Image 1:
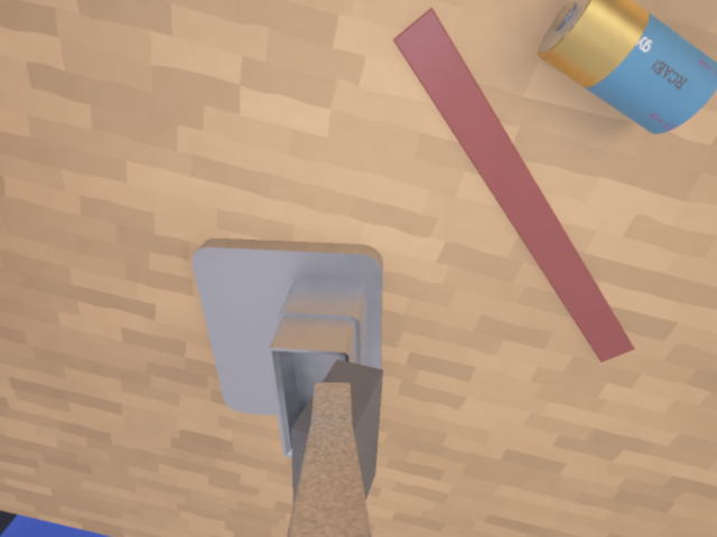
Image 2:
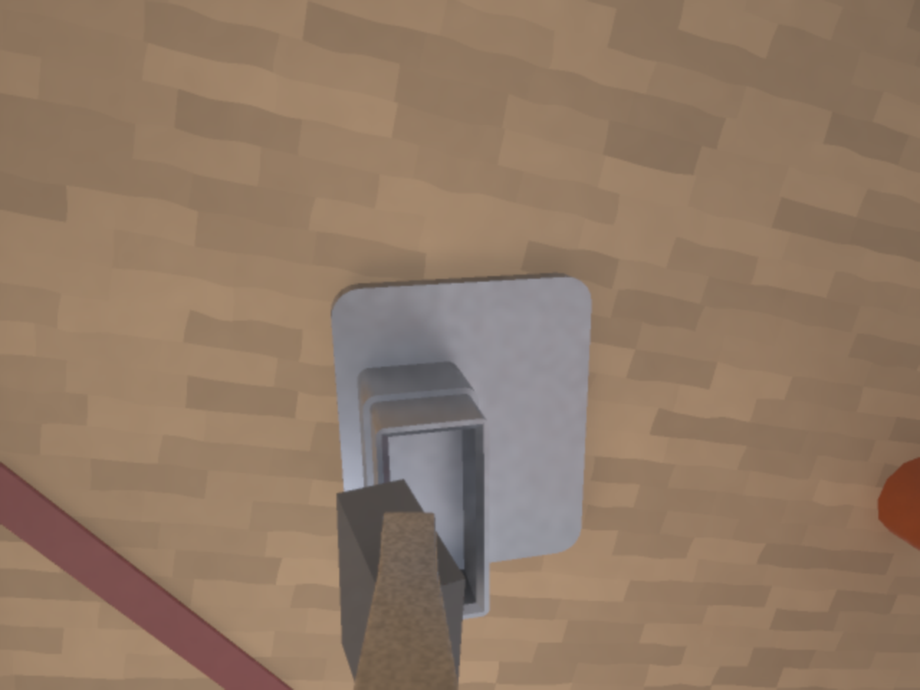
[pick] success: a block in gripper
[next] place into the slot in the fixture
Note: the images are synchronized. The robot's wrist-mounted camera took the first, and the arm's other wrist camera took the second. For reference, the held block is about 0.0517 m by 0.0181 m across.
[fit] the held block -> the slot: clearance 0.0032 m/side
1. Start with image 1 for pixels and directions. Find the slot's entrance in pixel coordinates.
(313, 410)
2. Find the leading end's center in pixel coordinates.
(357, 418)
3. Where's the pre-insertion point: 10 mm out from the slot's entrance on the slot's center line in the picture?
(307, 429)
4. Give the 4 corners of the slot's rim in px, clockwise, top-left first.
(277, 354), (339, 359), (344, 457), (290, 452)
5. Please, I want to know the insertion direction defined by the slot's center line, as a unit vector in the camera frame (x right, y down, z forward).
[0.11, -0.50, 0.86]
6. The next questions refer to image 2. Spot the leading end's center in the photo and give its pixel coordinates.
(371, 564)
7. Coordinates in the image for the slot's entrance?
(436, 528)
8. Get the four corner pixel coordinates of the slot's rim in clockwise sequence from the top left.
(389, 440), (476, 431), (478, 607), (398, 619)
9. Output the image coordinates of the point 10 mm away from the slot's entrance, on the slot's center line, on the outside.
(442, 548)
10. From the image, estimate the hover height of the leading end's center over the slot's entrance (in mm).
6 mm
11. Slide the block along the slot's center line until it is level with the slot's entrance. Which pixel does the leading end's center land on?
(369, 550)
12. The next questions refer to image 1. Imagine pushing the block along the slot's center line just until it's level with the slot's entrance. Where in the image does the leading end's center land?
(359, 406)
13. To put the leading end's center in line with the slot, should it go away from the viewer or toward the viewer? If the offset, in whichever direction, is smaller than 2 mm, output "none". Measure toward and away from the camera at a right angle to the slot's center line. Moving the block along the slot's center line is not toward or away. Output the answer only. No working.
Away
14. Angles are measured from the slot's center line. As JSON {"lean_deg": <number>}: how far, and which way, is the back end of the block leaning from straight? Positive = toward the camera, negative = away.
{"lean_deg": 6}
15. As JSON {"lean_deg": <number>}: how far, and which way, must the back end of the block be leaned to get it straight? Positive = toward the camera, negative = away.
{"lean_deg": -6}
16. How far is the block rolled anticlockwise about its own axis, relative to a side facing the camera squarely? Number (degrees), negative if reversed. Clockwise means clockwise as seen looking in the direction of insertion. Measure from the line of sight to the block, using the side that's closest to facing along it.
+17
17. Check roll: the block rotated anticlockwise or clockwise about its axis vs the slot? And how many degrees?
Clockwise, 1 degree
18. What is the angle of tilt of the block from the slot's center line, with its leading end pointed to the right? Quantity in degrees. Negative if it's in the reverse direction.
+13
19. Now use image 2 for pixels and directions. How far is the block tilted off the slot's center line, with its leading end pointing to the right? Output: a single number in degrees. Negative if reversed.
-10
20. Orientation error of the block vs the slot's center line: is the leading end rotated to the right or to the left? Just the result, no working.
Left
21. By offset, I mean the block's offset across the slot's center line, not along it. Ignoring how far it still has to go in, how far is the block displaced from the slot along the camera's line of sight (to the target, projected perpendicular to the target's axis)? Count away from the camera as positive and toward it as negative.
+1 mm
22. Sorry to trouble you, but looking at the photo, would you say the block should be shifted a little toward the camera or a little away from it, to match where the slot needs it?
toward
